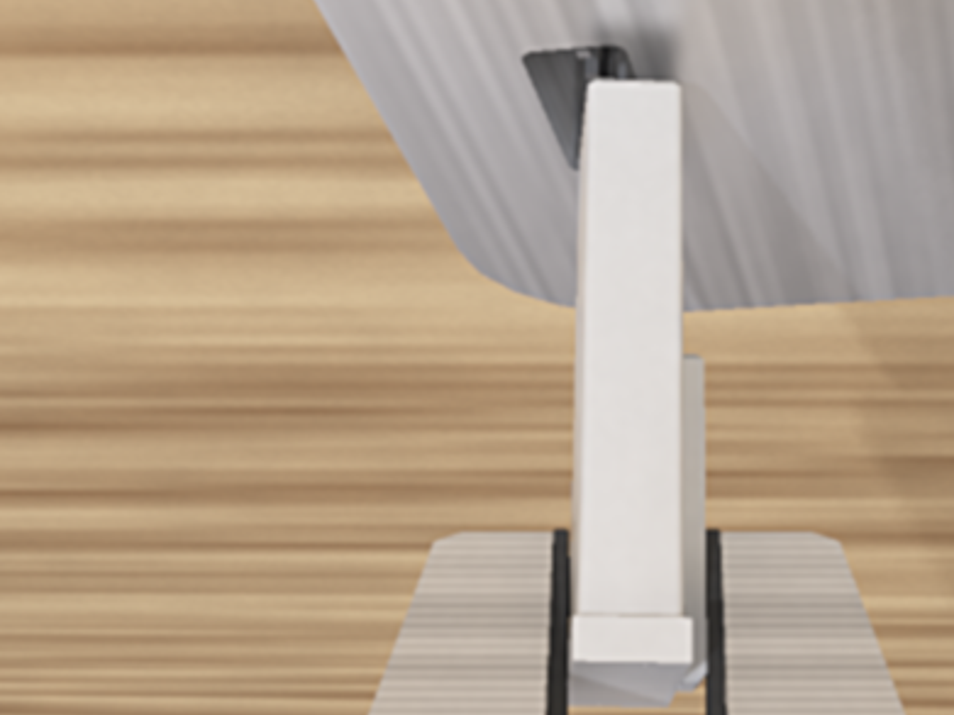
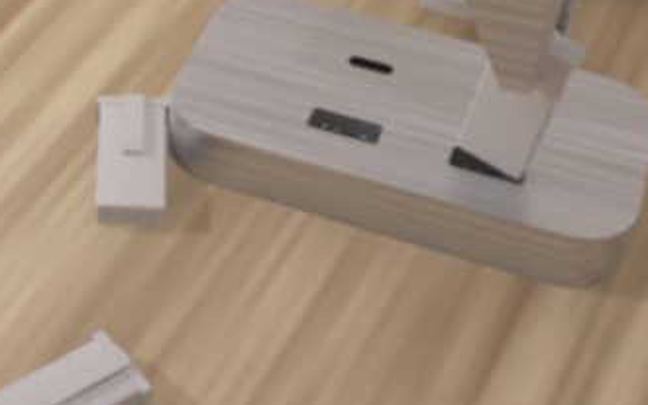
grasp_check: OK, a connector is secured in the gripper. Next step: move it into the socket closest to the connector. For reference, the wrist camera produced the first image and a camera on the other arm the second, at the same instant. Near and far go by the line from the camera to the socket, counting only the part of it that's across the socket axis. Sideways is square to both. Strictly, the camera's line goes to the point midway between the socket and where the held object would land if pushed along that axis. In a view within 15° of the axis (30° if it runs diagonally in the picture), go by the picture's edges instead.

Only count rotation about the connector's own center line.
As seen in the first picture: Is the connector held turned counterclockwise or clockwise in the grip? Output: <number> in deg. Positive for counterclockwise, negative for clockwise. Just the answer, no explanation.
-4

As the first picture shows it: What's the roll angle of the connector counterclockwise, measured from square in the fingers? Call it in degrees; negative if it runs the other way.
-4
